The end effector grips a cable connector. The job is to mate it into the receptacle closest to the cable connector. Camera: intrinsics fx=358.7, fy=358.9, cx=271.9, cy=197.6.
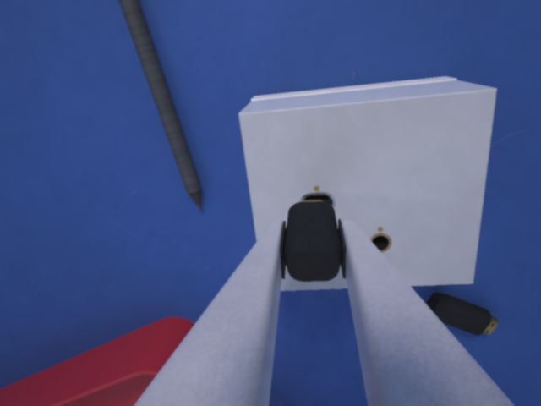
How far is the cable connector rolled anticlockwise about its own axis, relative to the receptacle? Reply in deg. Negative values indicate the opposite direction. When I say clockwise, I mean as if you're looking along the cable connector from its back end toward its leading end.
-2.1

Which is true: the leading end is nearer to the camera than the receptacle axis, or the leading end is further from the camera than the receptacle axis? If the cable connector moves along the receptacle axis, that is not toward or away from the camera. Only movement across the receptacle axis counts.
nearer
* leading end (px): (311, 208)
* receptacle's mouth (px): (317, 203)
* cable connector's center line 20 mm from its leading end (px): (312, 234)
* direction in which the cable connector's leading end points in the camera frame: [0.09, -0.38, 0.92]
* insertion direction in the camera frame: [0.09, -0.38, 0.92]
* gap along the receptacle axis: 8.1 mm
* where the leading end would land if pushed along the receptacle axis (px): (310, 199)
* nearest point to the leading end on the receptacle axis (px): (318, 212)
